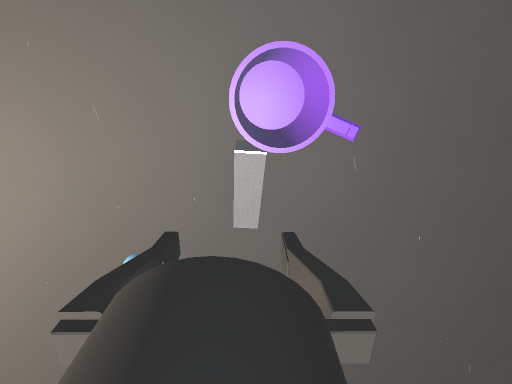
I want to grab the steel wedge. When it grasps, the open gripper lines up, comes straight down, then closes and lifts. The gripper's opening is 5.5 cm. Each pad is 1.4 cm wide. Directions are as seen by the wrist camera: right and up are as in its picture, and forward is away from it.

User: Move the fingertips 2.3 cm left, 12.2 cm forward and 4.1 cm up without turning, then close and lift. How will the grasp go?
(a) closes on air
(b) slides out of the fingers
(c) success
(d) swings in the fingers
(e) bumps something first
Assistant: e
